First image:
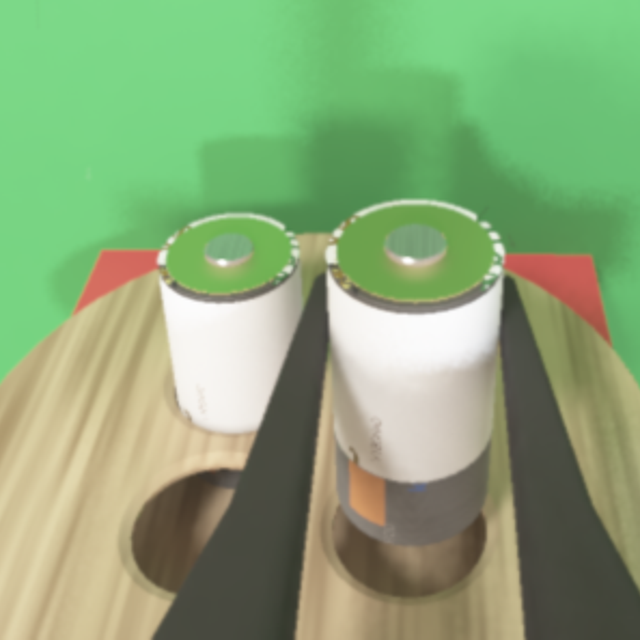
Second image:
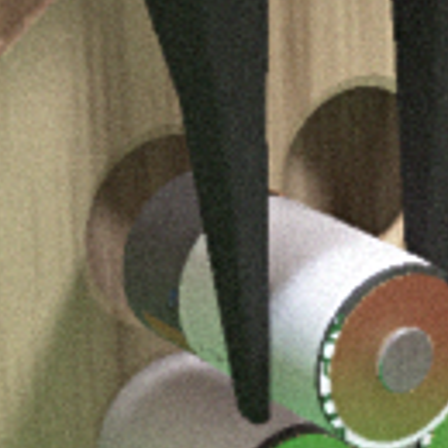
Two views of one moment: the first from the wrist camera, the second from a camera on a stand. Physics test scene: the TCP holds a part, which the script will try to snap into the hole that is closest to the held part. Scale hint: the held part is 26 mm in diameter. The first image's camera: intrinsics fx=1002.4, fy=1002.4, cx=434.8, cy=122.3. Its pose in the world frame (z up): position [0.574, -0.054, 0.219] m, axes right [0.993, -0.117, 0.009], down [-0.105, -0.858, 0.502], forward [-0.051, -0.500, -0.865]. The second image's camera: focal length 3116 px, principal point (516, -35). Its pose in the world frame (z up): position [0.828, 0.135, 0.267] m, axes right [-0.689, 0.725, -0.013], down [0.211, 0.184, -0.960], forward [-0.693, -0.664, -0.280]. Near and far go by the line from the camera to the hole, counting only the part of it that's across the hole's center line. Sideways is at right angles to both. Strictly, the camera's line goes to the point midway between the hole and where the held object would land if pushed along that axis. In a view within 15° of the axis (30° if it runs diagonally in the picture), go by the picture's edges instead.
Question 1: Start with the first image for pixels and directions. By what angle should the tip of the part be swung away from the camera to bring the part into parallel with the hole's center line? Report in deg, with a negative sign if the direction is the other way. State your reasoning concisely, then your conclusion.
Tip at (412, 482)
50 mm back along its center line: (415, 248)
If it were straight, that would be at (415, 248)
The difference has a component of 0.0 px towards the camera
At about 4.17 px/mm, that's 0.0 / 4.17 = 0.0 mm
Its rear end leans asin(0.0 / 50) = 0° that way
=> 0

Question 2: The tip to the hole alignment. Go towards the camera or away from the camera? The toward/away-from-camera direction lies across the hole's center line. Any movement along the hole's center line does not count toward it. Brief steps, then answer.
The first image: tip at (412, 482), hole at (409, 523)
The second image: tip at (196, 253), hole at (168, 225)
Let g be the gap along the axis, d the offset away from the first image's camera, and s the offset to the right in the first image
s ≈ 0.4 mm
In the first image it looks 6.5 mm out along the axis: 0.62 g + 0.79 d = 6.5
In the second image it looks 1.8 mm across the axis (down is positive): 0.81 d + 0.59 s = 1.8
Solving: g = 8.0 mm, d = 1.9 mm
=> Towards
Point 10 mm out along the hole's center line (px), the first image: (410, 483)
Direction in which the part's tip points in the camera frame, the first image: [-0.02, 0.86, 0.50]
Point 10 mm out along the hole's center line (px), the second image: (205, 244)
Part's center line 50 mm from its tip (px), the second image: (401, 358)
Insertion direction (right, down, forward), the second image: [-0.62, -0.21, 0.75]
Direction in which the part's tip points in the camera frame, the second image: [-0.62, -0.21, 0.75]
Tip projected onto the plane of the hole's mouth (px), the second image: (166, 238)
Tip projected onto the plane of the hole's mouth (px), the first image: (412, 513)

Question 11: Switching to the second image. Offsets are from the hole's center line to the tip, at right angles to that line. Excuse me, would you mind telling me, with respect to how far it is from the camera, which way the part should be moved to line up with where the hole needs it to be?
Nearer the camera
